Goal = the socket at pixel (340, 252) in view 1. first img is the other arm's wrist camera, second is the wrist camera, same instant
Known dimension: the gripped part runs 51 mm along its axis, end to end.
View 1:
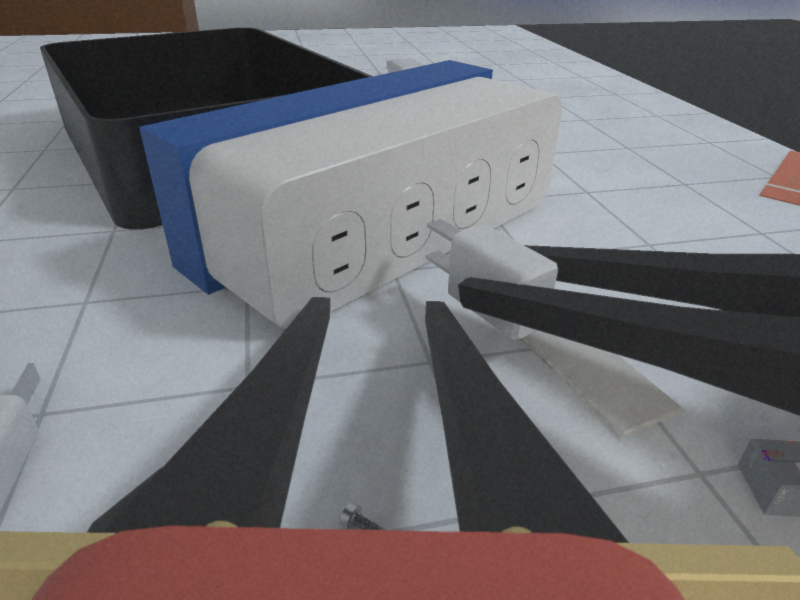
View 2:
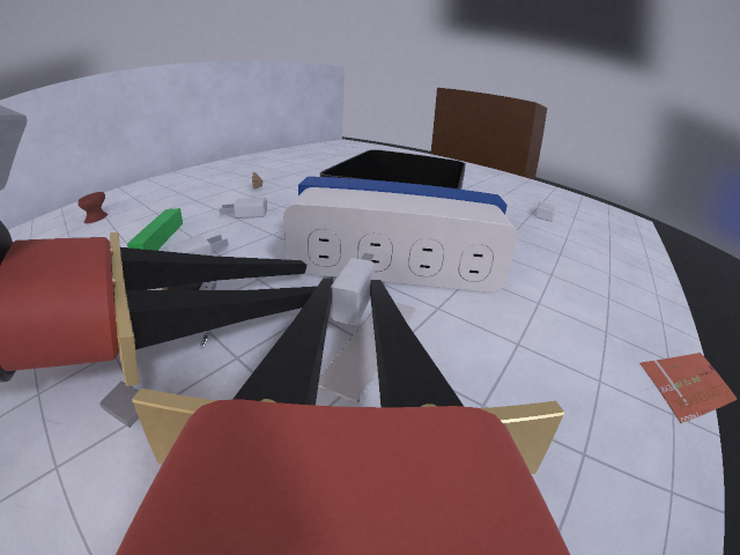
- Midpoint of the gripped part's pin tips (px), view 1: [432, 238]
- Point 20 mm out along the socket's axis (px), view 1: [380, 275]
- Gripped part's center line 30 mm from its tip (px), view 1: [490, 274]
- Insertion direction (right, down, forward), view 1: [-0.70, -0.41, 0.58]
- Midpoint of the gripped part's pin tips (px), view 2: [368, 263]
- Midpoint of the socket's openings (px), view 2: [324, 248]
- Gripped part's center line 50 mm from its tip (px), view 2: [344, 306]
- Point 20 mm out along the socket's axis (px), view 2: [317, 262]
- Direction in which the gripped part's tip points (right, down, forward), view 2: [0.26, -0.49, 0.83]
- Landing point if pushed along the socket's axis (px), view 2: [370, 254]
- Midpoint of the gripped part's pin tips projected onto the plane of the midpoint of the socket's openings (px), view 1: [407, 226]
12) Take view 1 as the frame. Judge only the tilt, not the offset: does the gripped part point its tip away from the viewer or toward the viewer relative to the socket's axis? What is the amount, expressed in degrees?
Away, 7°
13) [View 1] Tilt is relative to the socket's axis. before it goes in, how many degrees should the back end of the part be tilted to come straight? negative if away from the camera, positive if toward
-7°
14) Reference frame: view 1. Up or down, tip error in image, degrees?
Up 5°
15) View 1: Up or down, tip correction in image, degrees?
Down 5°
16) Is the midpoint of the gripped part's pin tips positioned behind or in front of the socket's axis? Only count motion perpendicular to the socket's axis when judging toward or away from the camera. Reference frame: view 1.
Behind
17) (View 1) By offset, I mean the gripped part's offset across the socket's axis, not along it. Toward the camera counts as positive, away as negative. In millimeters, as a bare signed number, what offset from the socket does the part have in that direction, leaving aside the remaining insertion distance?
-26
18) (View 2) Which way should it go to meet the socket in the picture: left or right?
Left
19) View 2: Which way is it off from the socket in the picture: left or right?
Right
